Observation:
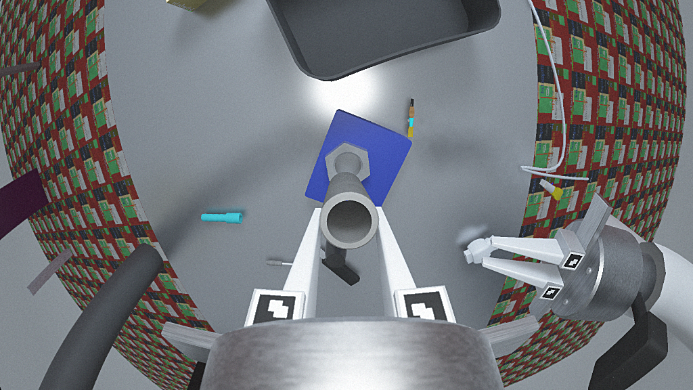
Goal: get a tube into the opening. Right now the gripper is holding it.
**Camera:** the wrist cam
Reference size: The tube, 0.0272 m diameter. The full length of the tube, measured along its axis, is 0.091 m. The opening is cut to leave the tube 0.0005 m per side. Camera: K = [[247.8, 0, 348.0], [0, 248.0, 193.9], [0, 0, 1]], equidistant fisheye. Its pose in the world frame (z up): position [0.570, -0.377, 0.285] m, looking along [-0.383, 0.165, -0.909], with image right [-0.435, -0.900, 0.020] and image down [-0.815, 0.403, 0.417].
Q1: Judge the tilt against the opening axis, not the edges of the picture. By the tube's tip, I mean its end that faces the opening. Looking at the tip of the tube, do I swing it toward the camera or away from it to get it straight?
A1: Toward
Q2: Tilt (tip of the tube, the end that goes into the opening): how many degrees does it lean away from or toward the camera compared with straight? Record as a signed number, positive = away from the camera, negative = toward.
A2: 14°
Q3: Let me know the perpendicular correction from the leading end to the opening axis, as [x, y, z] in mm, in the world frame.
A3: [-4.5, -1.5, 0.0]
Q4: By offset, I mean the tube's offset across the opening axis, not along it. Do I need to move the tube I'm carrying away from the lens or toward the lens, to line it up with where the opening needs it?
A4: I need to move it away from the lens.
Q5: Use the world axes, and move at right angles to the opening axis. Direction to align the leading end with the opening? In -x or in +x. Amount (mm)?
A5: -x, 4.5 mm
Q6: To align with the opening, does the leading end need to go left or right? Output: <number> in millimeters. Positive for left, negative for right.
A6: -3.2
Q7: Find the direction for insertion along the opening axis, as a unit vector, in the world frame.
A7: [0.00, 0.00, -1.00]
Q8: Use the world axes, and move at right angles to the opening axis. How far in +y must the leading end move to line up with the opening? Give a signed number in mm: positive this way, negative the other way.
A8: -1.5
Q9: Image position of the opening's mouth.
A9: (347, 166)
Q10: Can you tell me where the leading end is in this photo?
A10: (345, 188)
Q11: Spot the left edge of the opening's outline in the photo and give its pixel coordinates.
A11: (334, 167)
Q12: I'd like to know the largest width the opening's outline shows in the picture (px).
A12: 26 px
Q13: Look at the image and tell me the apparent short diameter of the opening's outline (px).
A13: 25 px
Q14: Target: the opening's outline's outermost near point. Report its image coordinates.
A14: (347, 153)
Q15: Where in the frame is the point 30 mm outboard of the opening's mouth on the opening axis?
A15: (348, 176)
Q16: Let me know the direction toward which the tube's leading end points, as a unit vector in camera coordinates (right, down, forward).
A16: [-0.03, -0.19, 0.98]
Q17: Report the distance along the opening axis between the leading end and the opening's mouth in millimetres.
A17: Unclear at this size: roughly 49 to 76 mm. A closer look would help.
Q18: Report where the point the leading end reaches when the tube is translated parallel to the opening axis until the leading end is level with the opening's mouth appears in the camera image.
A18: (344, 163)
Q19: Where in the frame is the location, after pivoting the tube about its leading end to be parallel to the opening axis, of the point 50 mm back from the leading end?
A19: (345, 220)
